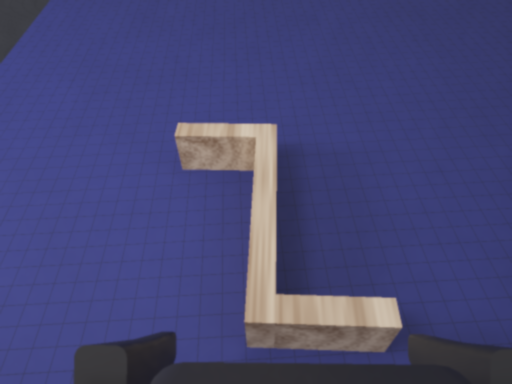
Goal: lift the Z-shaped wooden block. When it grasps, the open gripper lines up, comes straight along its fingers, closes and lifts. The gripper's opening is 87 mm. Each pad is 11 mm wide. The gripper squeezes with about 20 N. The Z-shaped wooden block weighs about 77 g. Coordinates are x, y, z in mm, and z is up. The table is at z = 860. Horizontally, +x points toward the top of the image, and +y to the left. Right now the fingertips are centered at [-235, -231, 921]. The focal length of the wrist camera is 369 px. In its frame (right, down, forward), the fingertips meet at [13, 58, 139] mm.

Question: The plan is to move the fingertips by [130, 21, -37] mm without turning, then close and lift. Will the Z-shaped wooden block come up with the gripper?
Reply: Yes.
